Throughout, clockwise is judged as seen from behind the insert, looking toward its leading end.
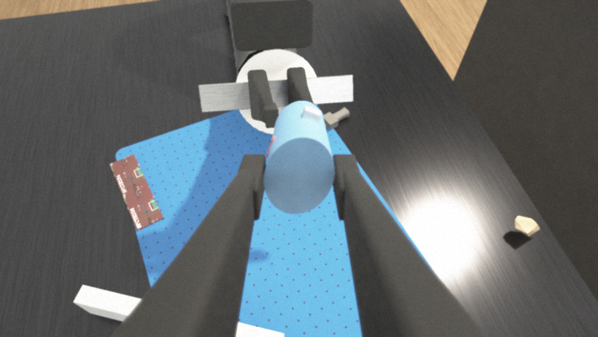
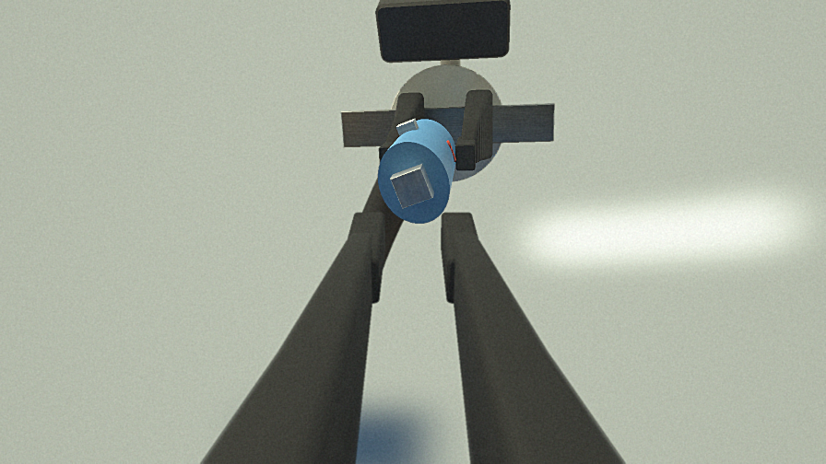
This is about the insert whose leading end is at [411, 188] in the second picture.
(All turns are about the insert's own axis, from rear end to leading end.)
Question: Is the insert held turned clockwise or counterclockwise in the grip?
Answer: Clockwise

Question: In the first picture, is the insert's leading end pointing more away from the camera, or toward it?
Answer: Away

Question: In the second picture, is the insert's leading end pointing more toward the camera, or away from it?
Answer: Toward

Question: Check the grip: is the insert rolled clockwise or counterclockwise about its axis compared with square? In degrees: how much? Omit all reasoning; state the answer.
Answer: Clockwise, 18.9 degrees
